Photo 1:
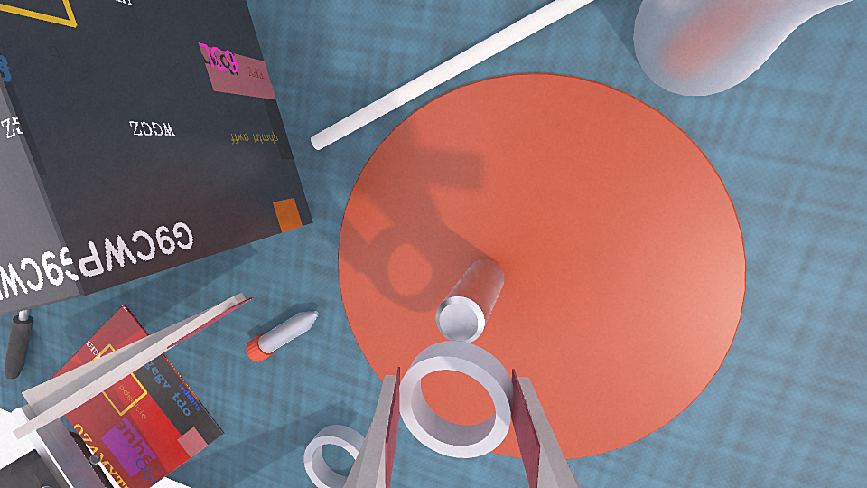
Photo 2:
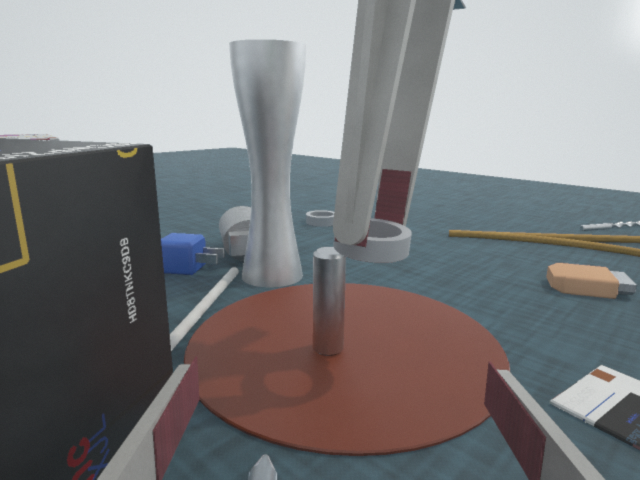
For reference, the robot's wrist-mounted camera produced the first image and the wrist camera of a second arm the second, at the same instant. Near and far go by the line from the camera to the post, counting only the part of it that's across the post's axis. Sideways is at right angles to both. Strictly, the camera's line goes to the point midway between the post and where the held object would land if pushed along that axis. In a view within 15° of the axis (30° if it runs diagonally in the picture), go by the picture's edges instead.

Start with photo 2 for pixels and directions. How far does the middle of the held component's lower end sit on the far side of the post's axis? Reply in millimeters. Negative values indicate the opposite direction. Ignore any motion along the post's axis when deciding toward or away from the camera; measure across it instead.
-7.9

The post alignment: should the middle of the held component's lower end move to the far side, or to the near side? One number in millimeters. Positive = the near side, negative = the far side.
-7.9

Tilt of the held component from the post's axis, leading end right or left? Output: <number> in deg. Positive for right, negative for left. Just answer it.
-3

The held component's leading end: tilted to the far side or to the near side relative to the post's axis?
Far side

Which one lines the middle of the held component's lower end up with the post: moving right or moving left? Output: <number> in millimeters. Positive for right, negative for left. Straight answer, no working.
-17.3

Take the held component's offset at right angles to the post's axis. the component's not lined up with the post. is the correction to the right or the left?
to the left

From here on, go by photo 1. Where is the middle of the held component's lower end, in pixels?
(459, 389)

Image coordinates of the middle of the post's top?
(458, 322)

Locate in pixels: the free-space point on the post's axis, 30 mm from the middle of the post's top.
(429, 370)

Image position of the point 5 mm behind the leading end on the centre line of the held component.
(455, 400)

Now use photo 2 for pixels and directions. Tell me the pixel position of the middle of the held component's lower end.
(370, 249)

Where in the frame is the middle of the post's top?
(329, 250)

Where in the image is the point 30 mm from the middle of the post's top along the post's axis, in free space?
(330, 181)

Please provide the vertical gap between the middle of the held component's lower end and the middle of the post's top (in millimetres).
3.6 mm

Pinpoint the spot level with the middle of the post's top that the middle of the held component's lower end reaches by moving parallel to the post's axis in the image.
(370, 257)

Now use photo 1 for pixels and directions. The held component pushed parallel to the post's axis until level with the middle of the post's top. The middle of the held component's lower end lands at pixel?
(462, 383)

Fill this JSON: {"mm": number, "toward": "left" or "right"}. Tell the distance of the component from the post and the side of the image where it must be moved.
{"mm": 8.8, "toward": "left"}

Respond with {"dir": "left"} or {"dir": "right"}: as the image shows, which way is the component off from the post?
{"dir": "right"}
